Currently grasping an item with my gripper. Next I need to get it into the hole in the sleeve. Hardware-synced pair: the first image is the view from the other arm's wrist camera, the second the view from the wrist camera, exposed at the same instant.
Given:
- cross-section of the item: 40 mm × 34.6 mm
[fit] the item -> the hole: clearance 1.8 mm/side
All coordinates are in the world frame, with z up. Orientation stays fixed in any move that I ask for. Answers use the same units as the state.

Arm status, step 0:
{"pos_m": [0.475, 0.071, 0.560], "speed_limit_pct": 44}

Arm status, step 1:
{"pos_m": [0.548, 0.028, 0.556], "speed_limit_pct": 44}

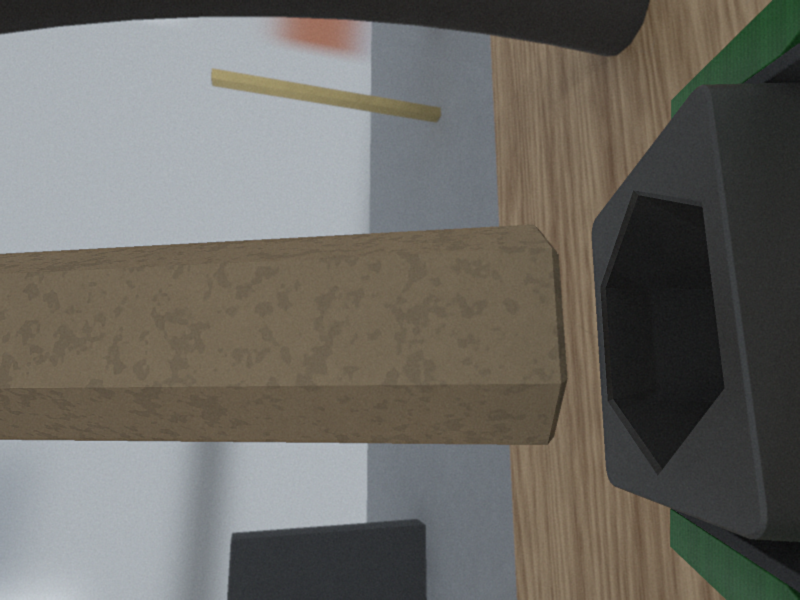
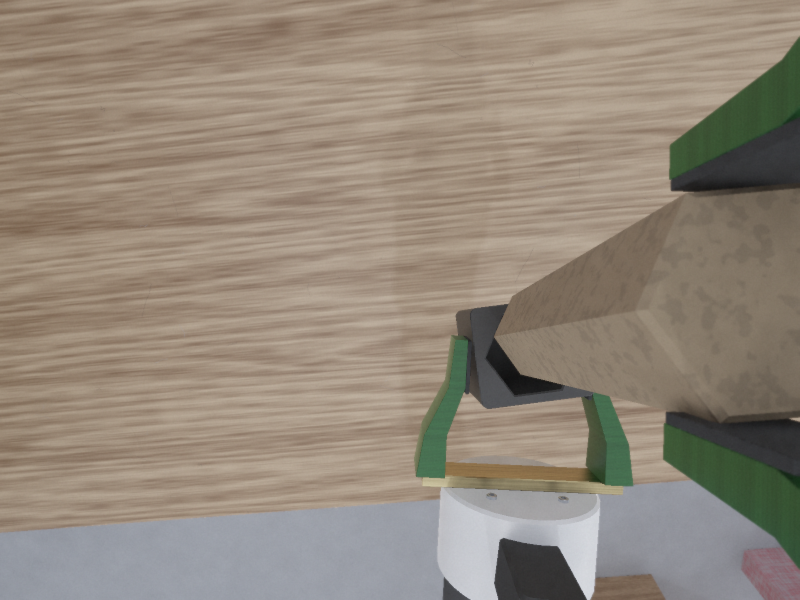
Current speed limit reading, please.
44%

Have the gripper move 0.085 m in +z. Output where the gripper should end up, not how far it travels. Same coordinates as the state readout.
[0.548, 0.028, 0.641]
